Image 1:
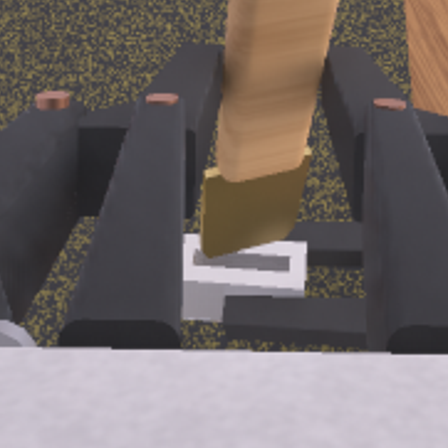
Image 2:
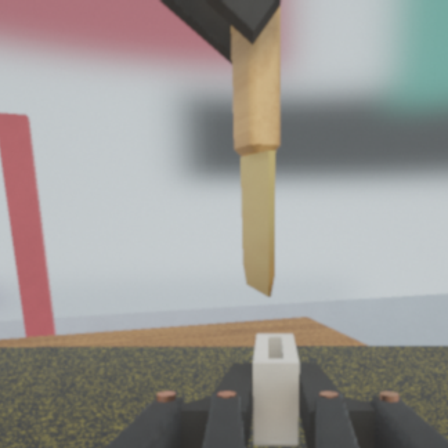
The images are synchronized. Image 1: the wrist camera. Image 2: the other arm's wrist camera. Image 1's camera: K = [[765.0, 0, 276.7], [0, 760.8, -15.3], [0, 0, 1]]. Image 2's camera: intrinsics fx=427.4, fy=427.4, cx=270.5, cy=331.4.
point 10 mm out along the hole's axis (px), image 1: (241,245)
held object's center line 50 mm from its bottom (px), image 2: (256,139)

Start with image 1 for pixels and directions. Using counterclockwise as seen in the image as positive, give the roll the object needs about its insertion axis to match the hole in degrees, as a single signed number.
-22.0

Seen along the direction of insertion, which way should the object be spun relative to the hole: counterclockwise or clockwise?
It should be spun clockwise.
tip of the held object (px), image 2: (257,290)

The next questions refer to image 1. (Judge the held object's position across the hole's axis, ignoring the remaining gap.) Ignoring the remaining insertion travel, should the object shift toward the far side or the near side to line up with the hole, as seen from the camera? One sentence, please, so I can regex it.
It should shift toward the far side.

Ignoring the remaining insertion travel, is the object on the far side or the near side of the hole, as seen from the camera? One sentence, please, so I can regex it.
It is on the near side.
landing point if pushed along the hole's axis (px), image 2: (258,348)
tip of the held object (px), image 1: (245,247)

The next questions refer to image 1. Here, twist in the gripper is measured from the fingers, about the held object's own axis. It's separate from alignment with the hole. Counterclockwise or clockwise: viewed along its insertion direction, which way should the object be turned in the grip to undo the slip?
It should be turned clockwise in the grip.

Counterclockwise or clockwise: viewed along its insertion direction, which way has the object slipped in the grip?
It has slipped counterclockwise in the grip.
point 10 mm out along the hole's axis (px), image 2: (275,320)
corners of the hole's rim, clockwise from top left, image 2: (268,336), (281,336), (283,358), (268,358)
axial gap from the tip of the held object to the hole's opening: 22 mm
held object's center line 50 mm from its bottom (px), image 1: (260,152)
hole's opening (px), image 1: (241,260)
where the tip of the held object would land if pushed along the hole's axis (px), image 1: (246,280)
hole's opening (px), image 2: (275,346)
